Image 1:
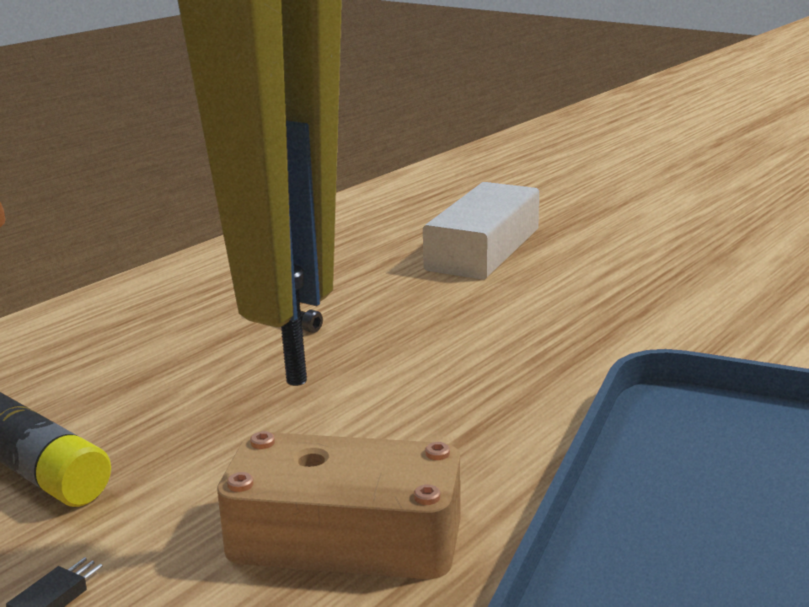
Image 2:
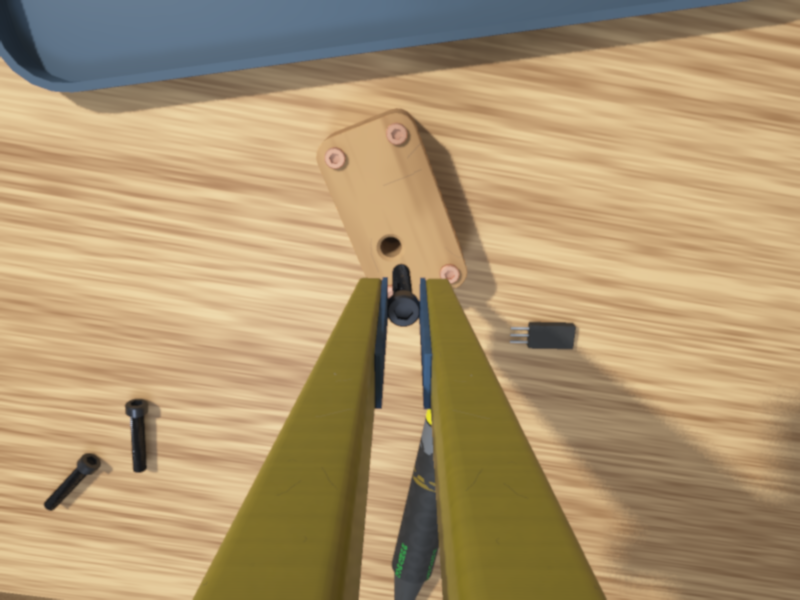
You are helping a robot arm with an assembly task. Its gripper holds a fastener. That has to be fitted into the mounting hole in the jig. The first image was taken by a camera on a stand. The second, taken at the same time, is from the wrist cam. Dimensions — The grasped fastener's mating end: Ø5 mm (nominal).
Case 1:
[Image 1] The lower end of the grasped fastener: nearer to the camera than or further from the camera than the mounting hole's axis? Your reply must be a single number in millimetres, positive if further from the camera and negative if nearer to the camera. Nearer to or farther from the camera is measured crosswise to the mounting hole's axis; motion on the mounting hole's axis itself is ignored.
-2.5

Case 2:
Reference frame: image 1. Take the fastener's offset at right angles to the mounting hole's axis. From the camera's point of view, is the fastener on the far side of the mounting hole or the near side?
The near side

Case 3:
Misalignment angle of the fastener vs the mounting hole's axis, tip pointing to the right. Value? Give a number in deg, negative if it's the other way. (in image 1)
1
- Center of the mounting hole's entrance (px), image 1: (311, 457)
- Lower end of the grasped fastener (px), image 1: (296, 381)
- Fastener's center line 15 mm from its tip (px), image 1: (291, 323)
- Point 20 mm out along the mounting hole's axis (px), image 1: (306, 384)
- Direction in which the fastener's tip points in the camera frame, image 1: [0.04, 0.90, 0.43]
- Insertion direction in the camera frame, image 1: [0.03, 0.91, 0.41]
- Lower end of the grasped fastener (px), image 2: (401, 272)
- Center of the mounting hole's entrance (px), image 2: (390, 247)
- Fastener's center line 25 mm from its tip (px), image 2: (403, 306)
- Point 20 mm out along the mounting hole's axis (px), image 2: (389, 268)
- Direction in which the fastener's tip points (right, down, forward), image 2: [-0.02, -0.36, 0.93]
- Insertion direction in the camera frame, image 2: [0.00, -0.36, 0.93]
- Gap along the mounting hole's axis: 22.4 mm
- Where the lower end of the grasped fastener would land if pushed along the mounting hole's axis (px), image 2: (401, 248)
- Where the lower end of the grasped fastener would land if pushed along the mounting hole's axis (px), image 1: (303, 463)

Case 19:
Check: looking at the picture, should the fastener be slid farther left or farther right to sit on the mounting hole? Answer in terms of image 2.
Farther left

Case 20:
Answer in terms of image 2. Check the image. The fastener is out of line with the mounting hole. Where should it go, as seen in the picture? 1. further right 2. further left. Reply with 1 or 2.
2

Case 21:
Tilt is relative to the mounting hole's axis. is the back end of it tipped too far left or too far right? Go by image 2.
right
